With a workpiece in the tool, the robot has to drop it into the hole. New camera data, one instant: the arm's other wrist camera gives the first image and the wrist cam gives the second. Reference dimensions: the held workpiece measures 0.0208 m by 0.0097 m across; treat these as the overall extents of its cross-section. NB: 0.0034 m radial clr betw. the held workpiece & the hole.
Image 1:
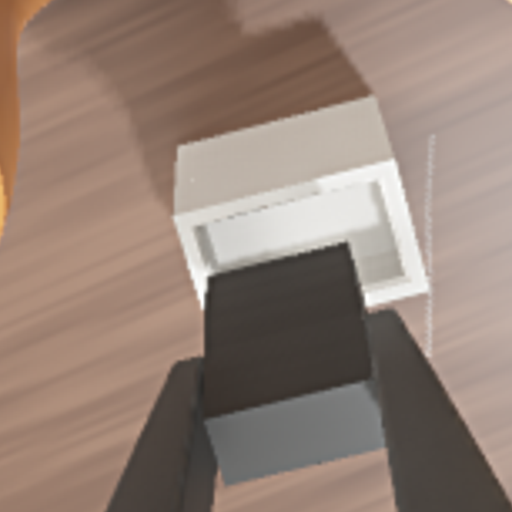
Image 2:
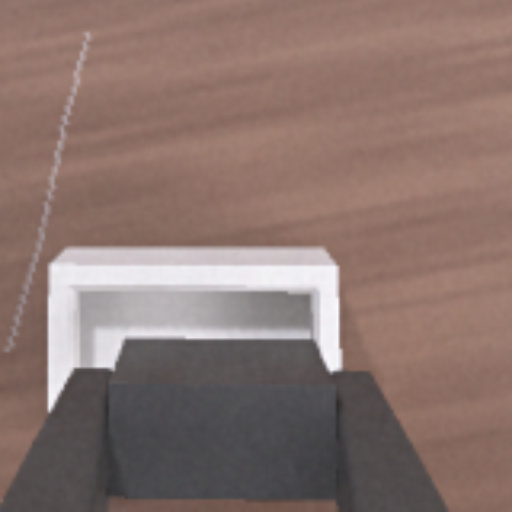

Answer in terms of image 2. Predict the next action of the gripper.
Move the workpiece 3.0 mm left. Then guide it straight in.

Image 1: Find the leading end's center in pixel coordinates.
(285, 287)

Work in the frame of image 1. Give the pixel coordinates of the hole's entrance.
(302, 253)

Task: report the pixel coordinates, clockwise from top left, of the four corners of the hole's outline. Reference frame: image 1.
(197, 228), (379, 182), (406, 278), (227, 323)

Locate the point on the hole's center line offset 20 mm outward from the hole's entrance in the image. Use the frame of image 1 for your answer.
(314, 343)

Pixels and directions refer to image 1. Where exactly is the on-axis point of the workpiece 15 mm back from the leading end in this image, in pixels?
(292, 359)

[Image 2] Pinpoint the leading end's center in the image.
(220, 385)

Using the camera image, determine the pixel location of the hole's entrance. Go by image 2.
(193, 368)

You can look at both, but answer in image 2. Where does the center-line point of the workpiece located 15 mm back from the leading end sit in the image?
(221, 413)

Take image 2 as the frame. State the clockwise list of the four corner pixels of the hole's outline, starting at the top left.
(73, 291), (312, 292), (316, 447), (72, 444)

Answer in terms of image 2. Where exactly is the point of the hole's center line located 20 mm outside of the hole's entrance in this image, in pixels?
(190, 403)

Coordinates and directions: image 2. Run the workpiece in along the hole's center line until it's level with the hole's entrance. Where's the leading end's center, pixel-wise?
(219, 373)

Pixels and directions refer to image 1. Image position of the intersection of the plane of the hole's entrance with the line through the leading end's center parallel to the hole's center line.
(282, 255)

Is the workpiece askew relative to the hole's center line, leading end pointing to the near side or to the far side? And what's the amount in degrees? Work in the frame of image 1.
0°
